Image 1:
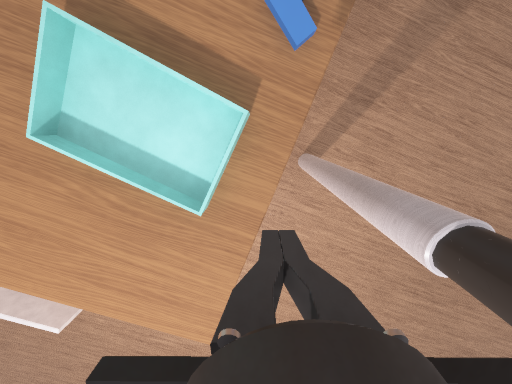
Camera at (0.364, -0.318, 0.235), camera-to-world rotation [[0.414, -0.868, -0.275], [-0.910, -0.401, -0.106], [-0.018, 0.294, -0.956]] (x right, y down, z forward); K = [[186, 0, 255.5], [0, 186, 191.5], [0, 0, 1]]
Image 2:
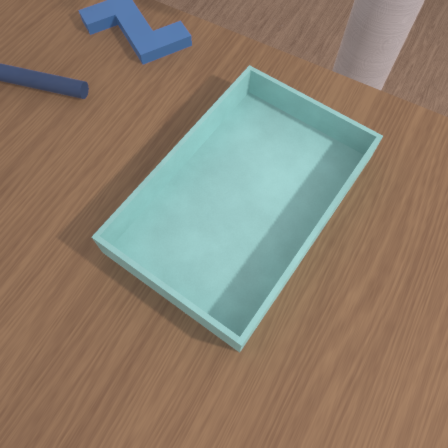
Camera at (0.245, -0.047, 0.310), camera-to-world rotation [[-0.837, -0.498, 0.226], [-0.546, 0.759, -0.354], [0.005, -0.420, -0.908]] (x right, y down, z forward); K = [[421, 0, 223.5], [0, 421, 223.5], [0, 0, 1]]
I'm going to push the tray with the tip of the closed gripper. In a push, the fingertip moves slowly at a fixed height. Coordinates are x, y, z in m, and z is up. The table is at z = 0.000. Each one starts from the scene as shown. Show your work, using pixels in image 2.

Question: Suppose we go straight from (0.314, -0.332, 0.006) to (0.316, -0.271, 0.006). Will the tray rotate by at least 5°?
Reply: Center of mass: (244, 197)
Path: (328, 92) to (293, 136)
The line of the push goes through the center of mass.
That leaves almost no lever to turn it.
Answer: No.

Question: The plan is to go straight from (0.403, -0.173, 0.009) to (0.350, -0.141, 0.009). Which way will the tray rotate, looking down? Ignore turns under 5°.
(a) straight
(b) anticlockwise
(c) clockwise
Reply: Center of mass: (244, 197)
Path: (146, 166) to (175, 227)
Looking along the push, its line passes 0.061 m right of the center of mass.
Pushing on the right turns it counterclockwise.
Answer: b

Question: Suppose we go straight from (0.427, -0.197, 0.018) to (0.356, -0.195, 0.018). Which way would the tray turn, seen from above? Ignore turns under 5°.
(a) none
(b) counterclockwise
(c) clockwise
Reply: Center of mass: (244, 197)
Path: (140, 128) to (207, 169)
Looking along the push, its line passes 0.001 m right of the center of mass.
That leaves almost no lever to turn it.
Answer: a

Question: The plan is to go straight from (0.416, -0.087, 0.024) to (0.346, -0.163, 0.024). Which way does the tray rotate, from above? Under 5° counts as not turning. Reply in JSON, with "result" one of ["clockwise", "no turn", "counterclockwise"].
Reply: Center of mass: (244, 197)
Path: (57, 230) to (195, 200)
Looking along the push, its line passes 0.002 m right of the center of mass.
The fingertip meets that side 49° from head-on, so it slides along it, and the force ends up right of the center of mass.
That turns it counterclockwise.
Answer: {"result": "counterclockwise"}
